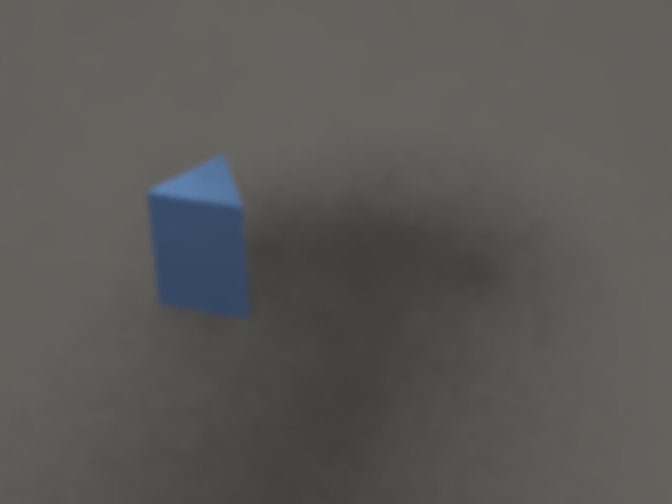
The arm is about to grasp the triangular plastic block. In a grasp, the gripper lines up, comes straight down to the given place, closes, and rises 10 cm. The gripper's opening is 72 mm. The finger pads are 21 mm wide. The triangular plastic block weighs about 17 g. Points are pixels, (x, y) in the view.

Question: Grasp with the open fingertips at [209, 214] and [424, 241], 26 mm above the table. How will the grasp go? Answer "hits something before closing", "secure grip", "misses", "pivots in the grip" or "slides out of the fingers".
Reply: hits something before closing
